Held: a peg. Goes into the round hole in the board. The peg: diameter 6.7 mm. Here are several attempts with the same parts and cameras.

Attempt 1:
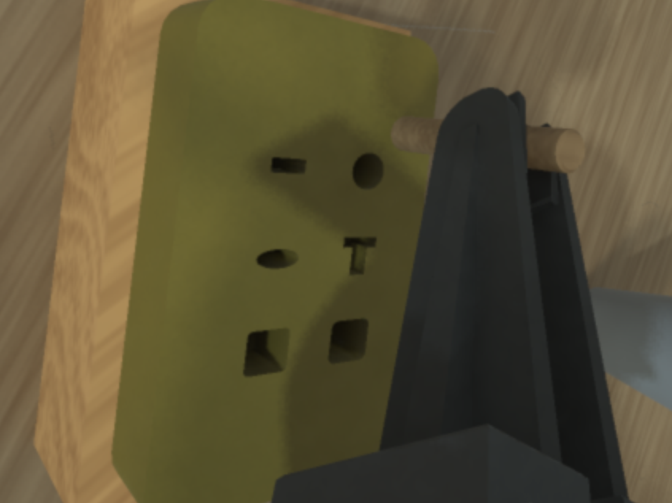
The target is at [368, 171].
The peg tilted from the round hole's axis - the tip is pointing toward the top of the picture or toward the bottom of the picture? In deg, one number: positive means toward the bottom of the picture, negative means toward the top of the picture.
0
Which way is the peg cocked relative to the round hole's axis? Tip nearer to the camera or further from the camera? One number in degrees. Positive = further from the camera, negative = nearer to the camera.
0
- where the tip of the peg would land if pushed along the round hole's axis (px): [394, 132]

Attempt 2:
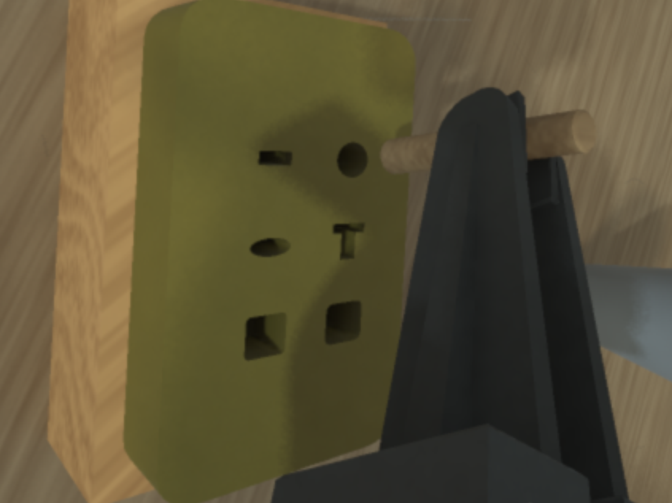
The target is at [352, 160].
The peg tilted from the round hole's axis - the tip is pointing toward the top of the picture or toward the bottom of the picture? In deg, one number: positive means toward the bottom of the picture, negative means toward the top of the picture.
9
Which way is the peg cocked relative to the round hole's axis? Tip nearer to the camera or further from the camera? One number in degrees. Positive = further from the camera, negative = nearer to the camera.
-6
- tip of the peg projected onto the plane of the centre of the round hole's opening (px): [357, 153]

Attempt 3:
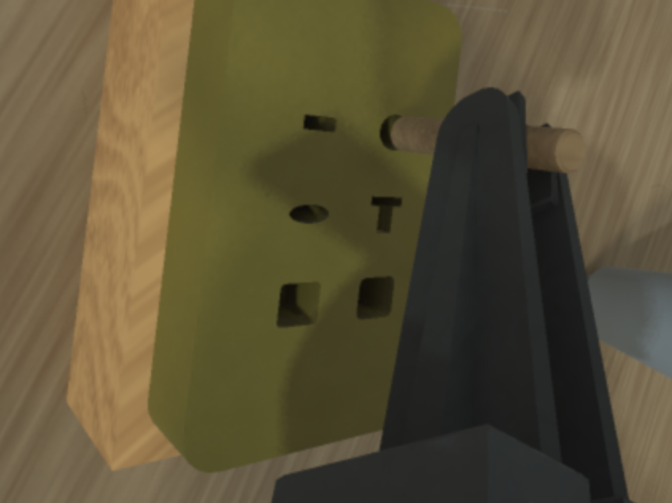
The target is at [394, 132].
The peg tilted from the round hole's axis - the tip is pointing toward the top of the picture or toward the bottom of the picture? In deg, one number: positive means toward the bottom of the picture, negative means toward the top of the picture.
0
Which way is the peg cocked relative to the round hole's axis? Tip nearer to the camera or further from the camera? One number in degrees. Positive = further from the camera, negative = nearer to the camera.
0
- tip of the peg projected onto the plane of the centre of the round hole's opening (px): [394, 132]

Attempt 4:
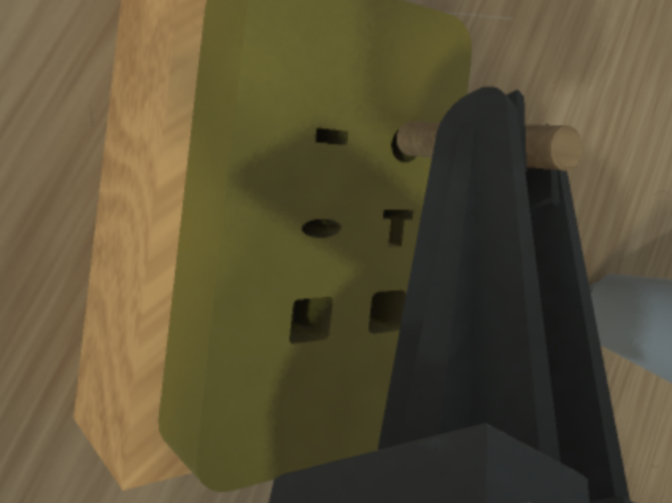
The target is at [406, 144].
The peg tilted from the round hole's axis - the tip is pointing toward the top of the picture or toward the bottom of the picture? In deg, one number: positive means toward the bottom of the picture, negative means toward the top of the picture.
1
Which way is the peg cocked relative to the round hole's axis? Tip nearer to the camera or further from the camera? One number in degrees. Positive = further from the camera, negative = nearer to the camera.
4
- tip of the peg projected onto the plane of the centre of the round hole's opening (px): [408, 138]

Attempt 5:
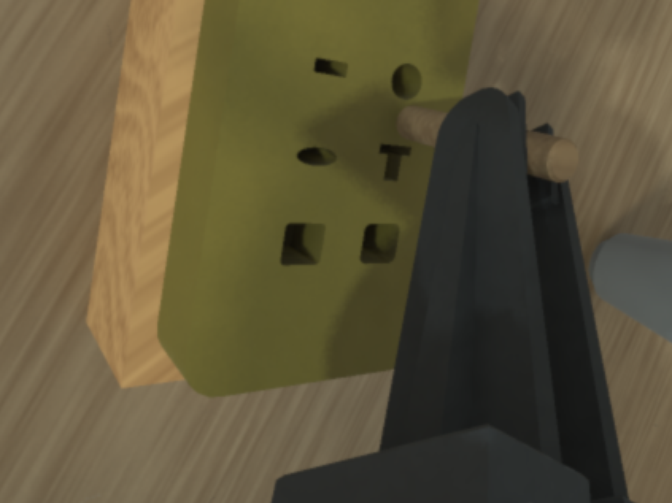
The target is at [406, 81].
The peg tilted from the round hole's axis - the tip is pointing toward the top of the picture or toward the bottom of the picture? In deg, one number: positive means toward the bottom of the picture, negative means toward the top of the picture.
0
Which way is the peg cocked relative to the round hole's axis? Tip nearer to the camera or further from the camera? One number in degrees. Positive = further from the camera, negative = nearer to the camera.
0
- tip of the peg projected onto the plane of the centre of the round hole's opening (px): [402, 120]

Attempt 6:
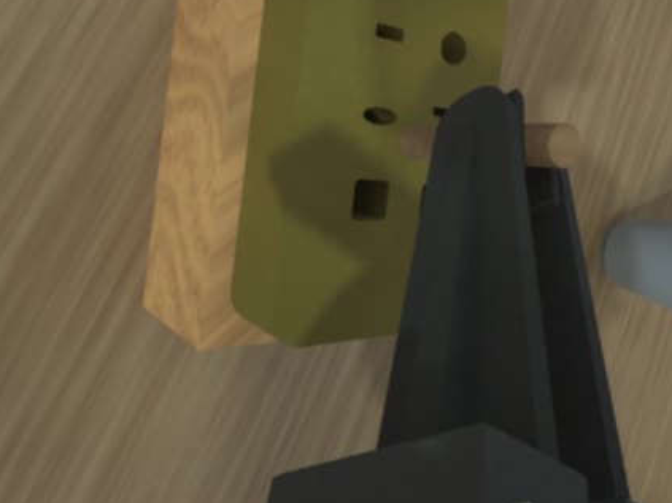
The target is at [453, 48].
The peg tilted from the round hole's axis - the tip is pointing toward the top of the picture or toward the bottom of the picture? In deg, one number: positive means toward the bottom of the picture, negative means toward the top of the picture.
4
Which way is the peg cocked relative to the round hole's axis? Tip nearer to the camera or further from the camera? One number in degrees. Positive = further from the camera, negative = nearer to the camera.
5
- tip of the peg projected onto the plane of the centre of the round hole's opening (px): [401, 140]

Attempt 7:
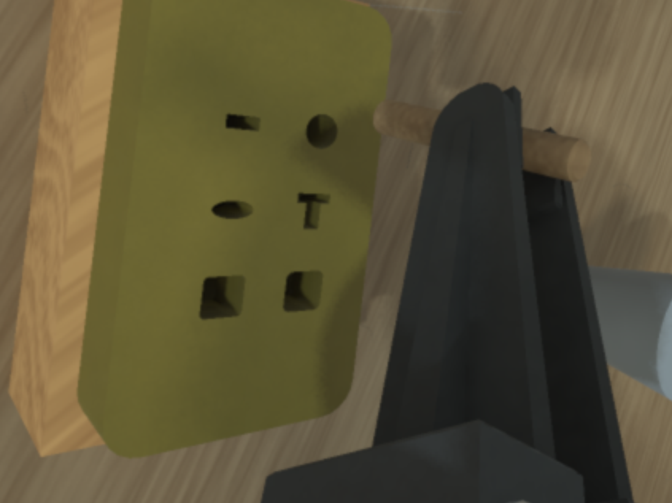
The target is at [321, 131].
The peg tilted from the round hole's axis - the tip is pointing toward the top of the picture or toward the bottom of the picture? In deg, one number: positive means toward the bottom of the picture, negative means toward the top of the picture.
-6
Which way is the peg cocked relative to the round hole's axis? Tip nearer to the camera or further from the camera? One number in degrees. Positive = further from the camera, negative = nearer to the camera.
-11
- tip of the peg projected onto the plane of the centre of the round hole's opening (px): [335, 112]

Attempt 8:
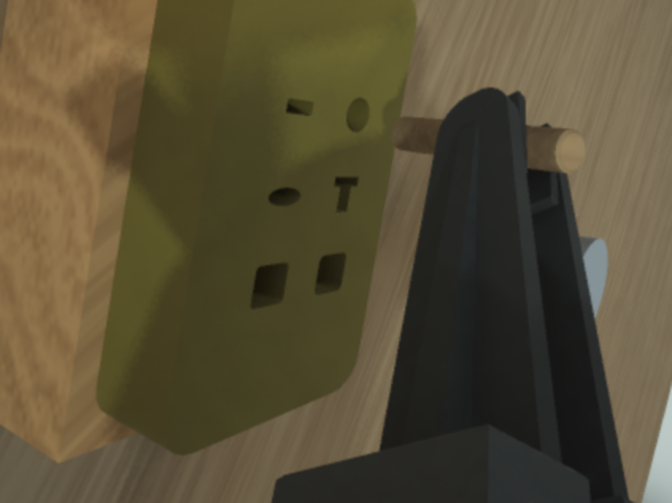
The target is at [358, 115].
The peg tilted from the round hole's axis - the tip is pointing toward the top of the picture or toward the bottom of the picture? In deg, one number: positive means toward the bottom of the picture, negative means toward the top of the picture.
4
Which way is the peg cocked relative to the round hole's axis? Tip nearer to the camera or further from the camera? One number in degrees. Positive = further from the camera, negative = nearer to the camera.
19
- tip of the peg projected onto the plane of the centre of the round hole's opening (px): [357, 123]
